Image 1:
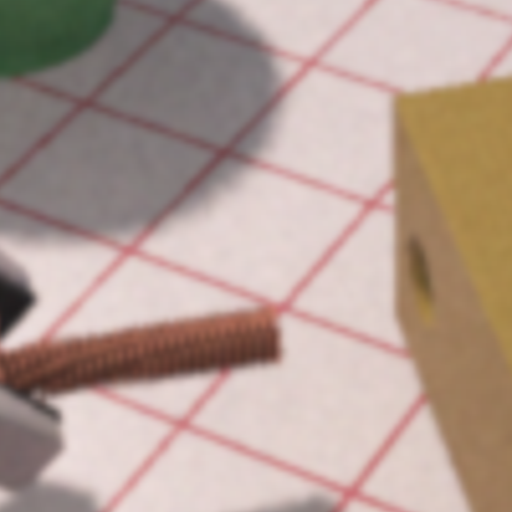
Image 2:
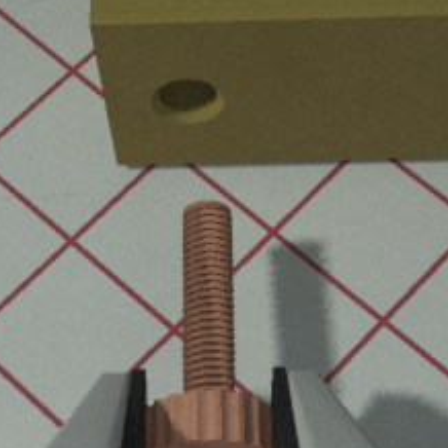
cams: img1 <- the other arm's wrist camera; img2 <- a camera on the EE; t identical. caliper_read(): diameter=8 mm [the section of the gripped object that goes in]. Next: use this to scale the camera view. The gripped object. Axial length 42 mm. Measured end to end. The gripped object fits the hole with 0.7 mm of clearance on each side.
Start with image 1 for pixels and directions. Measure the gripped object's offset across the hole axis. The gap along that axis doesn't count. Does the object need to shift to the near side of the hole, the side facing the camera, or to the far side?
far

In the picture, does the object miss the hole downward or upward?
It misses downward in the picture.

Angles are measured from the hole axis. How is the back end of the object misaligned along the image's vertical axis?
Tilted up

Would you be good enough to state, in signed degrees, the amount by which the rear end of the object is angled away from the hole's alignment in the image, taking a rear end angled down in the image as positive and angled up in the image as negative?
-2°

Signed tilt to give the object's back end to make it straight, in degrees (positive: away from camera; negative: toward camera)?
+2°

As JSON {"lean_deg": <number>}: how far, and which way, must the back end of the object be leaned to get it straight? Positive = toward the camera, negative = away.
{"lean_deg": -2}
